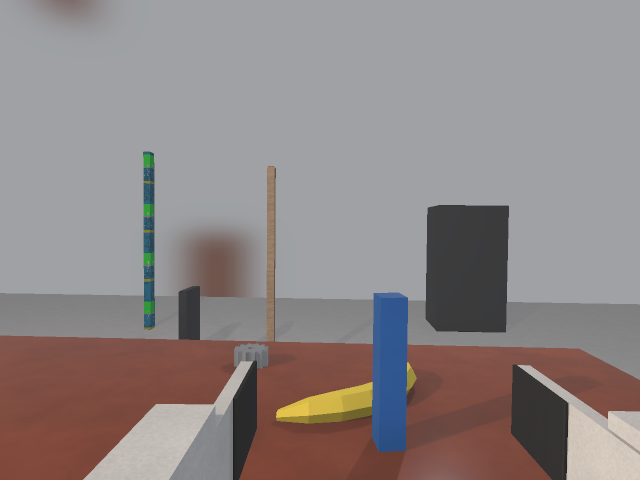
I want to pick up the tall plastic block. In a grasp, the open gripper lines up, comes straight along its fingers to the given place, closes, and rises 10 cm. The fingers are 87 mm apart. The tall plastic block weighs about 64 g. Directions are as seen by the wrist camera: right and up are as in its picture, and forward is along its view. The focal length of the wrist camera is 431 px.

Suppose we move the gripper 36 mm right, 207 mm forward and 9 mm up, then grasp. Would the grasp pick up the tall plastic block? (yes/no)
yes

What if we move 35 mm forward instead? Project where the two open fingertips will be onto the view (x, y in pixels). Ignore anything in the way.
(268, 365) and (474, 368)

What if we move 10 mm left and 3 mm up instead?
(227, 387) and (481, 391)

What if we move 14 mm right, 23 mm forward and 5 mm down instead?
(300, 387) and (521, 390)

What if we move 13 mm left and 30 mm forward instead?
(236, 368) and (447, 371)

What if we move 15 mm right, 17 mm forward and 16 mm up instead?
(303, 336) and (532, 339)

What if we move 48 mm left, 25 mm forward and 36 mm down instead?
(146, 461) and (363, 465)
